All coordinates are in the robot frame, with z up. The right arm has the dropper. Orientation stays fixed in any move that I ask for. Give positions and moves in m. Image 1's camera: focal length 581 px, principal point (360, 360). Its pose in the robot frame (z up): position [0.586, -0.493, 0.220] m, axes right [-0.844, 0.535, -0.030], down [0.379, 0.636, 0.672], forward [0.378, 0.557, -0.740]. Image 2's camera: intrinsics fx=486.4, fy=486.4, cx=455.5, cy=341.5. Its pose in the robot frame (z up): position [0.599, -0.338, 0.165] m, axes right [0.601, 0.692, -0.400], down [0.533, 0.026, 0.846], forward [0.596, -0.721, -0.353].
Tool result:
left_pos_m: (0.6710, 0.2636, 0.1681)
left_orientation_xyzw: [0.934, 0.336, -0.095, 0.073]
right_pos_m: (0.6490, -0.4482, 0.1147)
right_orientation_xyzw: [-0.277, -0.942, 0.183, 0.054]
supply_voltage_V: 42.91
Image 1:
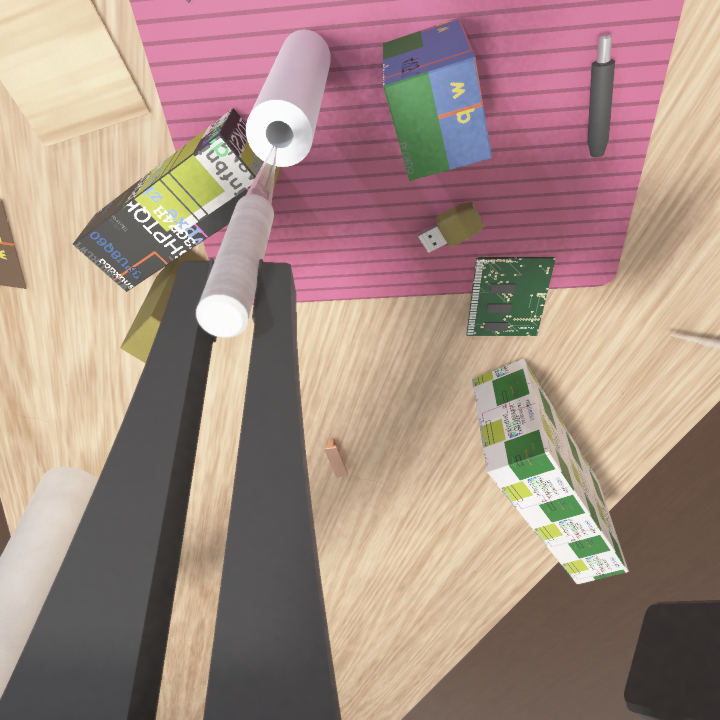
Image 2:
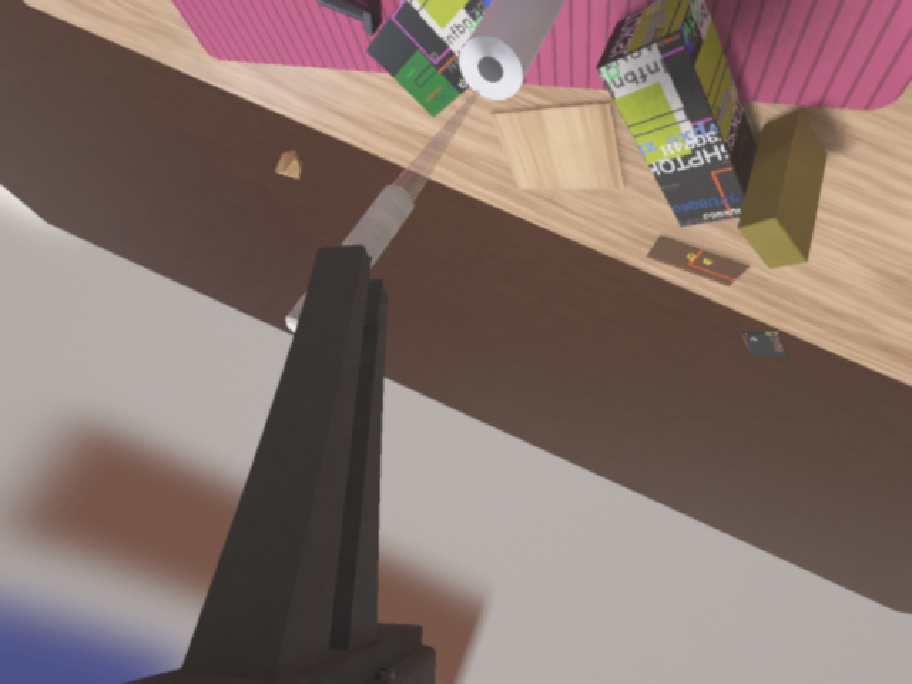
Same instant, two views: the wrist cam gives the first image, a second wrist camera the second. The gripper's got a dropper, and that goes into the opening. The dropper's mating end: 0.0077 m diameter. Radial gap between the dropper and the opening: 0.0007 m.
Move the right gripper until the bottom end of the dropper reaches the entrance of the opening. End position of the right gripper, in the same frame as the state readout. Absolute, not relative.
(0.6490, -0.4482, 0.1040)

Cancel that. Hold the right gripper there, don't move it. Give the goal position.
(0.6490, -0.4482, 0.1147)

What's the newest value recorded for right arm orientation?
[-0.277, -0.942, 0.183, 0.054]
